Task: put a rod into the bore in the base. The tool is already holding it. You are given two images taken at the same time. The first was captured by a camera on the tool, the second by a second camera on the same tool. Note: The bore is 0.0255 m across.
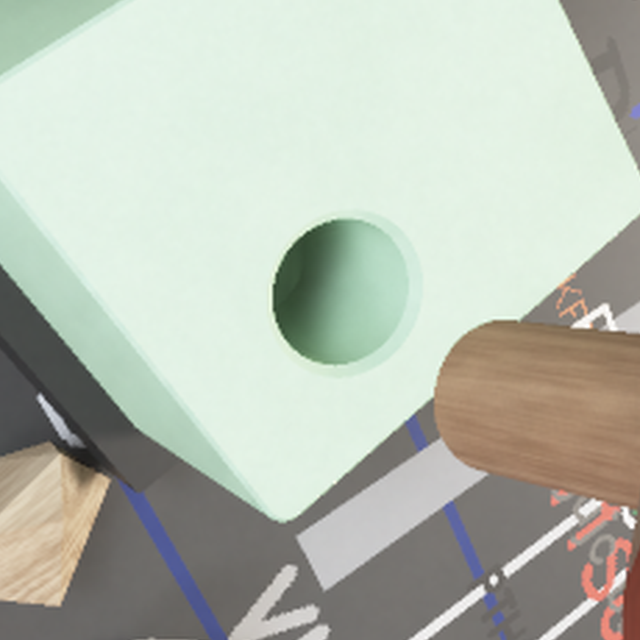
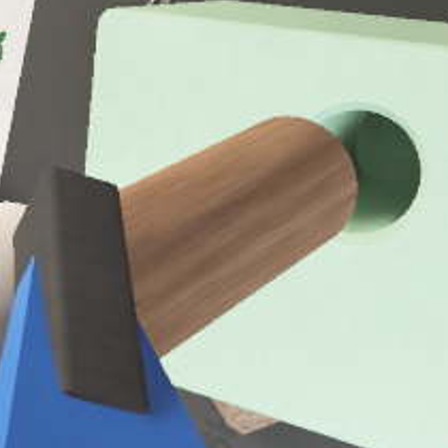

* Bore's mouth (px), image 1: (348, 294)
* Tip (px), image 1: (500, 396)
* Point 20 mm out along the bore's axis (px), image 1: (409, 317)
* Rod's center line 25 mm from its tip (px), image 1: (605, 414)
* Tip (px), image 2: (290, 183)
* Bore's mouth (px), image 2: (353, 174)
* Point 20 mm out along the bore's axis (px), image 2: (318, 191)
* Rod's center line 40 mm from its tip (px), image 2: (159, 259)
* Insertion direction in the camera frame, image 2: [0.59, -0.26, 0.76]
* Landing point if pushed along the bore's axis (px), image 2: (375, 146)
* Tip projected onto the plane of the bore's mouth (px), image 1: (352, 334)
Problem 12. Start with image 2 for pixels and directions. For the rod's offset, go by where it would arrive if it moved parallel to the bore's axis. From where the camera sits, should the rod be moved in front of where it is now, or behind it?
behind
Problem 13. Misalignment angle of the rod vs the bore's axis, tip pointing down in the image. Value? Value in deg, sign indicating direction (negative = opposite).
-3
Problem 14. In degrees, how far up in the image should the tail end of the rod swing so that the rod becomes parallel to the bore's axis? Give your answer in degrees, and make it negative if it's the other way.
3
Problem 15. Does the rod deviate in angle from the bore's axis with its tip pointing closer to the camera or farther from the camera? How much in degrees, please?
Closer, 8°
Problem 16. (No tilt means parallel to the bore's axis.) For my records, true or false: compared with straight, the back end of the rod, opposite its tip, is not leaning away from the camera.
False
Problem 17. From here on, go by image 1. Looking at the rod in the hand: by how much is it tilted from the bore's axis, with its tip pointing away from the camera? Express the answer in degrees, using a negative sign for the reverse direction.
4
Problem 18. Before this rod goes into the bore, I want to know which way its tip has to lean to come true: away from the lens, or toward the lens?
Toward the lens
